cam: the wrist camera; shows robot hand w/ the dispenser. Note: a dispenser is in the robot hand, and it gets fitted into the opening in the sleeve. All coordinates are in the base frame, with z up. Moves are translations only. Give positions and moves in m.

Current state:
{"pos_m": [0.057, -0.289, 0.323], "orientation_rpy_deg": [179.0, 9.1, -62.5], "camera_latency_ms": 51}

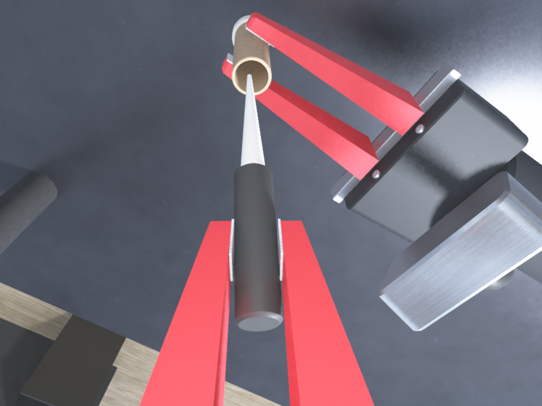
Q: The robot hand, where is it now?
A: [0.057, -0.289, 0.323]
